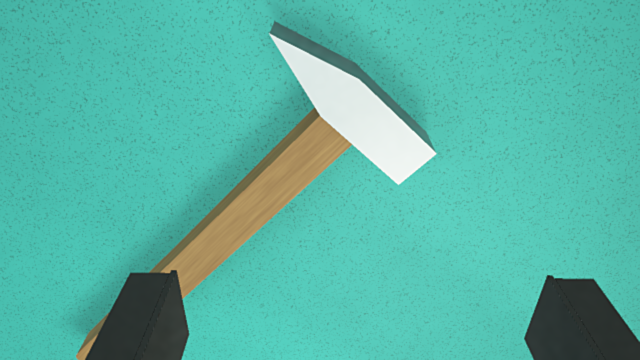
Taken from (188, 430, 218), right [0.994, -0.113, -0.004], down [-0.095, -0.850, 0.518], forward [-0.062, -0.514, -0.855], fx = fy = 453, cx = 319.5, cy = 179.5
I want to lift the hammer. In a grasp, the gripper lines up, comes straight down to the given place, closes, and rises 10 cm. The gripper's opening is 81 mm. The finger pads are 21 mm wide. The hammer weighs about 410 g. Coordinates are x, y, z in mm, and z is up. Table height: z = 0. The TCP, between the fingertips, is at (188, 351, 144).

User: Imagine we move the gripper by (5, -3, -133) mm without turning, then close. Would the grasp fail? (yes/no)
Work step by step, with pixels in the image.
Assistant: Open fingertips: (266, 100) and (433, 103)
Their height above the table: 10 mm
Way in: clear.
The fingers overlap it by 14 mm from their tips.
Width at the pads: 51 mm
Once gripped, the pads press on it about 10° from head-on.
Weight: about 410 g
Center of mass: (332, 135), 19 mm horizontally from the middle of where it's gripped
The pads can hold that.
Answer: no

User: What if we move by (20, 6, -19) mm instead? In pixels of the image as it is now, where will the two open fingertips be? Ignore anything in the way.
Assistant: (272, 225) and (586, 230)
